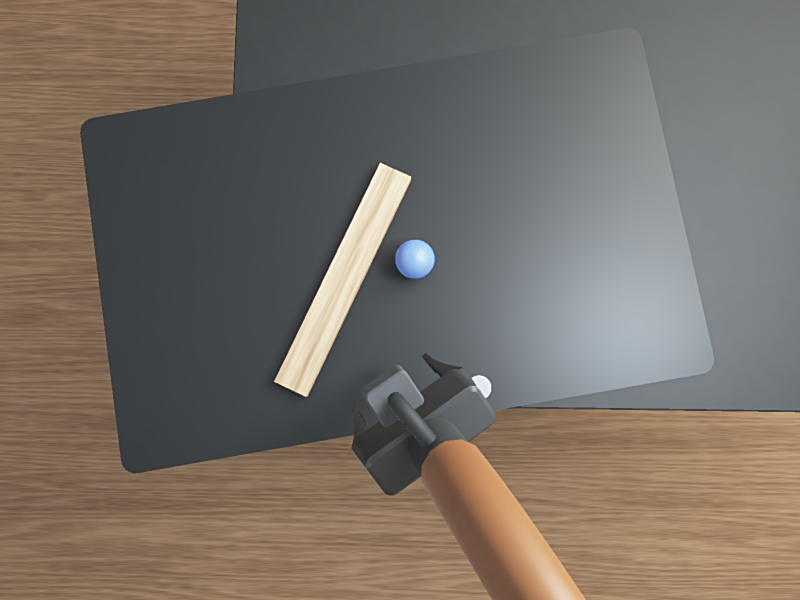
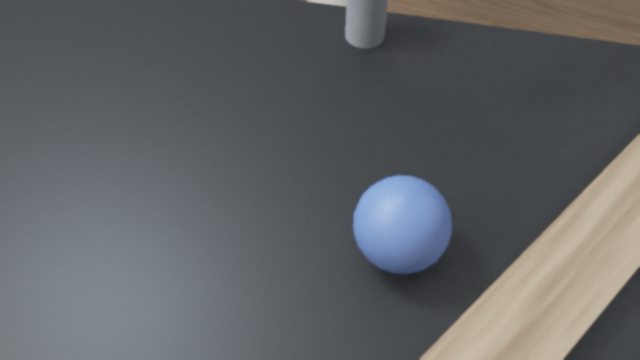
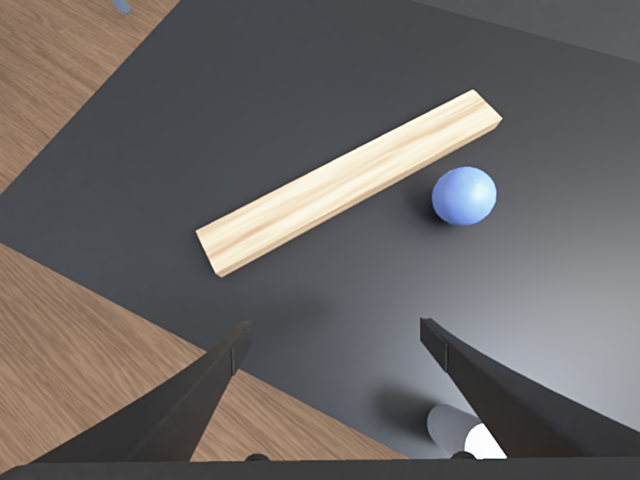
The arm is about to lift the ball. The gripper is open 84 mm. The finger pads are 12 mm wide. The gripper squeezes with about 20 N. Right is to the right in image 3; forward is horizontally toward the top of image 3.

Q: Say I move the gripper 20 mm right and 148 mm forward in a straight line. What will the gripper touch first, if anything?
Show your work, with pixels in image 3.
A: Path of the gripper's tip: (335, 330) to (362, 100)
Height above the table: 68 mm to 68 mm
Nothing is in the way.
Answer: Nothing
